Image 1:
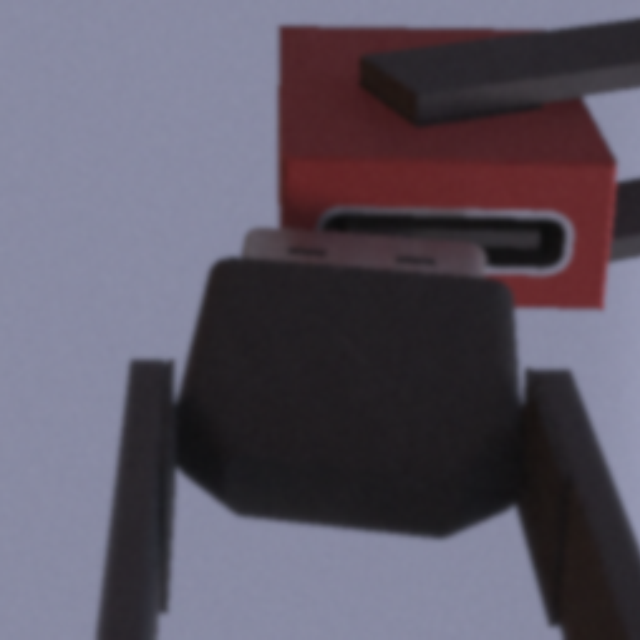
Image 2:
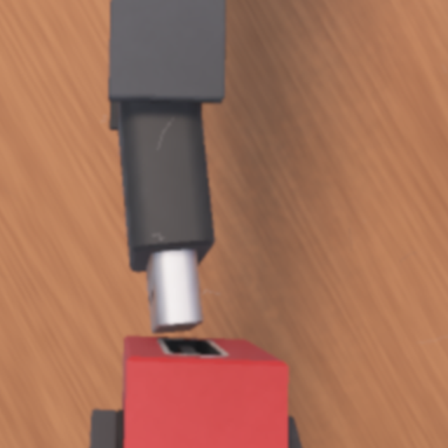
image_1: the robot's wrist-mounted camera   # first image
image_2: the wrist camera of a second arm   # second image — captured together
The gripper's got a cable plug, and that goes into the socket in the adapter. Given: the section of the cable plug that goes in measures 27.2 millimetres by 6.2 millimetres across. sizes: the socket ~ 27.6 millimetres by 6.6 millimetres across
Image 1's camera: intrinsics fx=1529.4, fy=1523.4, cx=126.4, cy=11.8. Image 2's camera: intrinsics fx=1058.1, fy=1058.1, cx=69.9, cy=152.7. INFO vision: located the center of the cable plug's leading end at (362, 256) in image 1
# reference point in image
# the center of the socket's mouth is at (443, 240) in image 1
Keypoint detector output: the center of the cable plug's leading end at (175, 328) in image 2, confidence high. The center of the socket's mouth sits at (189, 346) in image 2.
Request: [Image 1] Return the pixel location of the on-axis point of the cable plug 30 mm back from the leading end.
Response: (346, 426)
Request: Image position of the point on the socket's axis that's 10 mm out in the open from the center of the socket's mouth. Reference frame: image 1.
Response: (453, 282)
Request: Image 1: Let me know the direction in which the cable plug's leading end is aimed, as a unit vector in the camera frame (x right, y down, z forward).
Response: [0.19, -0.41, 0.89]
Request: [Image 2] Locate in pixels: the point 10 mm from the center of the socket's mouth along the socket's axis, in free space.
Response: (191, 271)
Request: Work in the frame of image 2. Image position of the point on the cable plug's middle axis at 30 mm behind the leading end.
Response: (156, 126)
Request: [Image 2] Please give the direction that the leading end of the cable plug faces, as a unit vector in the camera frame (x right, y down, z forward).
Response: [0.07, 0.97, -0.21]
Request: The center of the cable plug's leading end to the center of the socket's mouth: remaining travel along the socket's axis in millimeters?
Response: 2 mm
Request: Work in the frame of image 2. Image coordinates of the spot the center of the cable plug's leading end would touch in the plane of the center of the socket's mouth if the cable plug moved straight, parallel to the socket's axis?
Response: (175, 341)
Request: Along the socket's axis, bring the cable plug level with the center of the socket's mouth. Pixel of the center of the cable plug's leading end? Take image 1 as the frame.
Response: (361, 249)
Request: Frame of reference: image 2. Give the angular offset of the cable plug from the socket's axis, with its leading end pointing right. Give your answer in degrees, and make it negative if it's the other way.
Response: 6
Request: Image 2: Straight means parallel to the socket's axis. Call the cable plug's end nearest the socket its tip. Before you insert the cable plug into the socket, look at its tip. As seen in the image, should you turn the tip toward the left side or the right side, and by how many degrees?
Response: The left side, 6 degrees
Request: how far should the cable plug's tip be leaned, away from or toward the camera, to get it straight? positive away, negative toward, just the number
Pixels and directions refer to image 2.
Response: +6°
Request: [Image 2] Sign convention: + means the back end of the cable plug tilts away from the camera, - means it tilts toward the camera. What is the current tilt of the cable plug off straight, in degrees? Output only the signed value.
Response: +6
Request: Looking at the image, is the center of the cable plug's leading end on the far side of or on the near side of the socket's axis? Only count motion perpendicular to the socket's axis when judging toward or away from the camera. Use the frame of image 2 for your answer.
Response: Far side
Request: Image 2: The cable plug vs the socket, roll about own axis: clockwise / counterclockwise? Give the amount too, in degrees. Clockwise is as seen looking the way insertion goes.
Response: 0 deg
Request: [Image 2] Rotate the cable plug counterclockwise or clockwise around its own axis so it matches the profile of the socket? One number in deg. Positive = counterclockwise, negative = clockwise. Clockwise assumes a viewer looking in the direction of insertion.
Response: 0
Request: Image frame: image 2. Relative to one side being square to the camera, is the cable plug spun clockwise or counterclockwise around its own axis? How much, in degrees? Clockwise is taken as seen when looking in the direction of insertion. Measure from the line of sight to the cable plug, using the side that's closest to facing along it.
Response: Counterclockwise, 3 deg
